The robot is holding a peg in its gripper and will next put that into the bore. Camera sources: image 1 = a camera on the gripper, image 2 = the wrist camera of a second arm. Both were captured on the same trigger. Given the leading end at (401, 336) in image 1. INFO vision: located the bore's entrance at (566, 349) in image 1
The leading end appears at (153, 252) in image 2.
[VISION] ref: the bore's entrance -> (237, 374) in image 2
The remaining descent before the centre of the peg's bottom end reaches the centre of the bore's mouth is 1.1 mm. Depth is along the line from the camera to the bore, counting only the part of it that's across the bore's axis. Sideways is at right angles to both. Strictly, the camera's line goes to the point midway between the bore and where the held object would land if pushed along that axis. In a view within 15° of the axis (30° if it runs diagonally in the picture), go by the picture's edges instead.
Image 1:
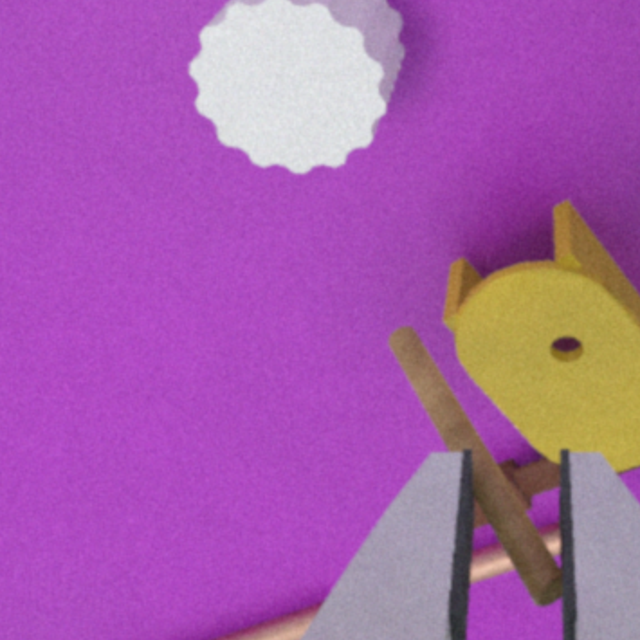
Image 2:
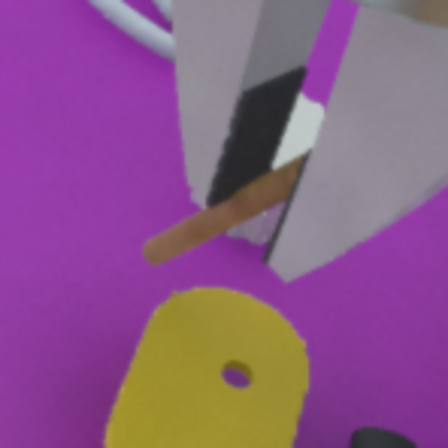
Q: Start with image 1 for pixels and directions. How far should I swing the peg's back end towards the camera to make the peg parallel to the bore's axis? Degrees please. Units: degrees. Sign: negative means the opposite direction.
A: 1

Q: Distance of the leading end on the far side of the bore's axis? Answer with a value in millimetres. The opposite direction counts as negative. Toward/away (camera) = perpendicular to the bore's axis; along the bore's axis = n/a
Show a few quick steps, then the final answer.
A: Image 1: leading end at (401, 336), bore at (566, 349)
Image 2: leading end at (153, 252), bore at (237, 374)
Let g be the gap along the axis, d the offset away from image 1's camera, and s the offset to the right in image 1
s ≈ -27.5 mm
In image 1 it looks -3.2 mm out along the axis: 0.66 g + 0.74 d + 0.1 s = -3.2
In image 2 it looks 12.9 mm out along the axis: 0.65 g - 0.65 d - 0.41 s = 12.9
Solving: g = 1.0 mm, d = -1.5 mm
Final answer: -1.5
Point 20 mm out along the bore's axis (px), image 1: (571, 442)
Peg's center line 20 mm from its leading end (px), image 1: (451, 422)
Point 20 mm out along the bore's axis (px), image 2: (272, 297)
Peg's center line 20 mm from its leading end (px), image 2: (208, 223)
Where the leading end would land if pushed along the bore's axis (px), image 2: (152, 257)
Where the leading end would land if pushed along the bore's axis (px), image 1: (402, 331)

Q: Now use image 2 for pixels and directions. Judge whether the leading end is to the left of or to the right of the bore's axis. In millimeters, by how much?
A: 21.1 mm left
